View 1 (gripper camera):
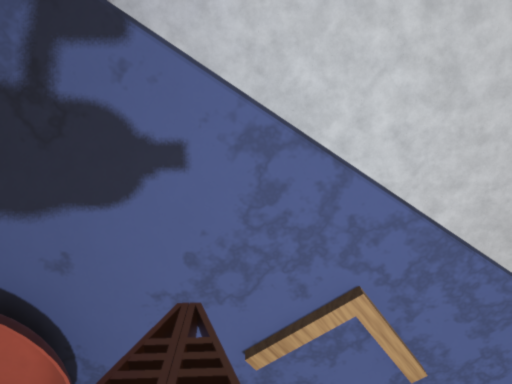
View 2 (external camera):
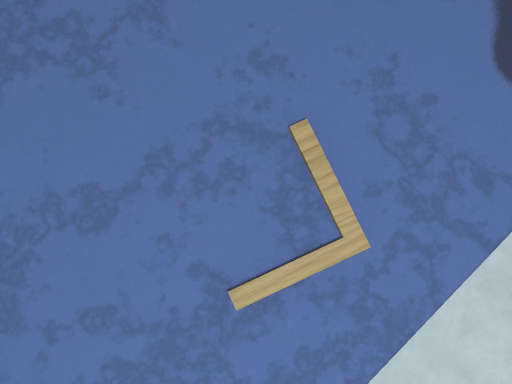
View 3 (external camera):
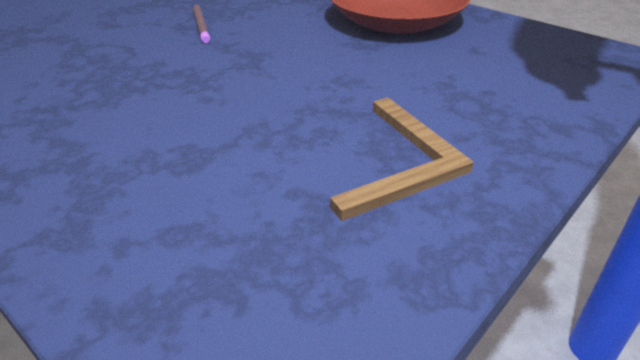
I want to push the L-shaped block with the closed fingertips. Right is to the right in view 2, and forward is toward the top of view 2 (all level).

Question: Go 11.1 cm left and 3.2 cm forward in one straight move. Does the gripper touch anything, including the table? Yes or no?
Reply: No
